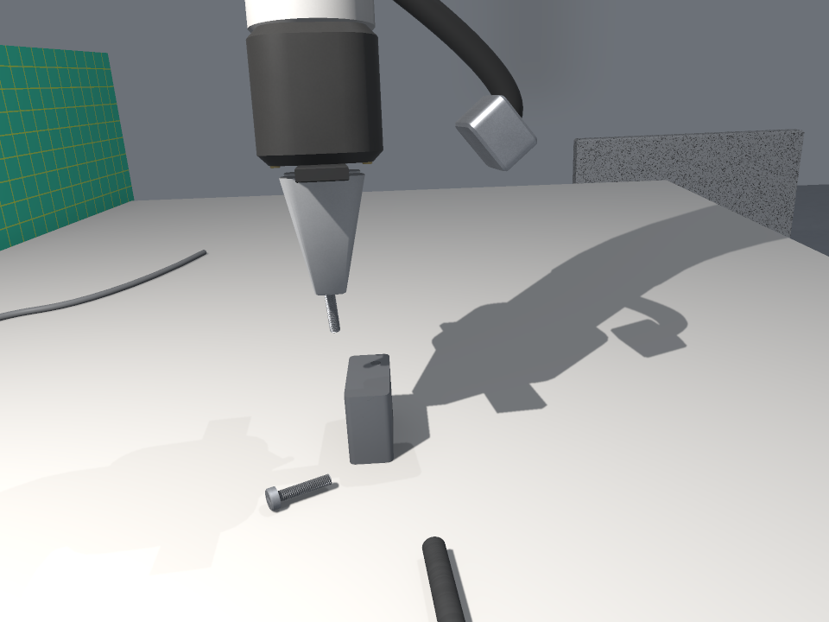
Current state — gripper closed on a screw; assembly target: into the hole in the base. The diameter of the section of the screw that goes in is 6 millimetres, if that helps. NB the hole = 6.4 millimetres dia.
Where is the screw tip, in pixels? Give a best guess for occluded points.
(335, 330)
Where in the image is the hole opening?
(375, 362)
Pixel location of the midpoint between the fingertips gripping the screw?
(330, 290)
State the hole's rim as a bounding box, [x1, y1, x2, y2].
[370, 360, 380, 365]
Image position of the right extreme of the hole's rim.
(380, 362)
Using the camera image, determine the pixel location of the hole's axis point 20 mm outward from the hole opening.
(373, 331)
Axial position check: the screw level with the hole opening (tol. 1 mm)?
No
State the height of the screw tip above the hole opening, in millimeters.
30.8
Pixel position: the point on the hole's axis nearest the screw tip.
(372, 314)
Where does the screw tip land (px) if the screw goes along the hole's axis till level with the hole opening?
(339, 380)
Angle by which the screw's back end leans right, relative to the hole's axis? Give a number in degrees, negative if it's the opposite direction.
-3
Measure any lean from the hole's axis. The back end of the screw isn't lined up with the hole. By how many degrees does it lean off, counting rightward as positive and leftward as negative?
-3°
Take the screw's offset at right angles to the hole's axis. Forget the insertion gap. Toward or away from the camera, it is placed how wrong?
Too much toward the camera
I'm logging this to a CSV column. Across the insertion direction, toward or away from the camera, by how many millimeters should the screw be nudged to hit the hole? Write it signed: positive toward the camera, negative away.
-21.4
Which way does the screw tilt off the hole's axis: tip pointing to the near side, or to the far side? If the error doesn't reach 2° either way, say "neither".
Far side
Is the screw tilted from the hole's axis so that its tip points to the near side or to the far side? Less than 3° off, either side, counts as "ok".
Far side
